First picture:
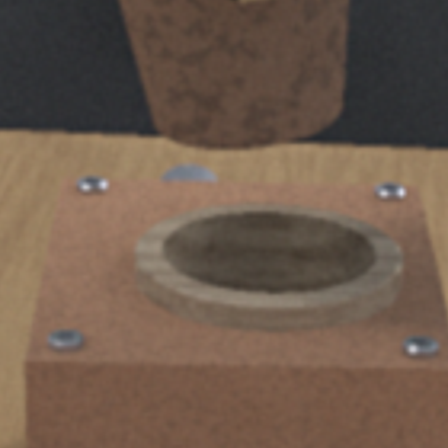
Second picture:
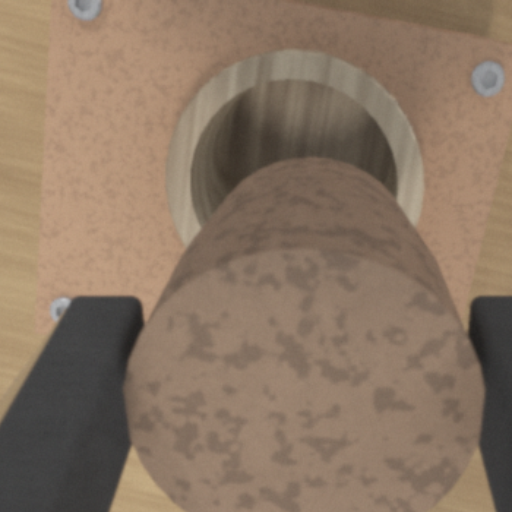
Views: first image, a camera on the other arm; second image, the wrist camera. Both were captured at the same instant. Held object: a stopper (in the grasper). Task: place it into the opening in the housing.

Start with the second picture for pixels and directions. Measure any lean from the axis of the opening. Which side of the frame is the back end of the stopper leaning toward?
Right
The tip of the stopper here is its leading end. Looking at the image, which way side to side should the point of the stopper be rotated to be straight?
Right
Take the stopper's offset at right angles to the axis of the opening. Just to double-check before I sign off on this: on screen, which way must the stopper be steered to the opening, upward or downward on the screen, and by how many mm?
Upward, 5 mm
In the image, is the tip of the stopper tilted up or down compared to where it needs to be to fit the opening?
up
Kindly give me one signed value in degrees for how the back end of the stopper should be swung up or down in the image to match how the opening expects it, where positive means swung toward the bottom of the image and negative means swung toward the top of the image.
-7.8°
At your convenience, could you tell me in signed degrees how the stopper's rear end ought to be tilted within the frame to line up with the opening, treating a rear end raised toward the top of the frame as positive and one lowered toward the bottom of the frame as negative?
+7.8°
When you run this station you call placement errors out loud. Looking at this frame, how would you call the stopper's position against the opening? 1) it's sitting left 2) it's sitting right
2
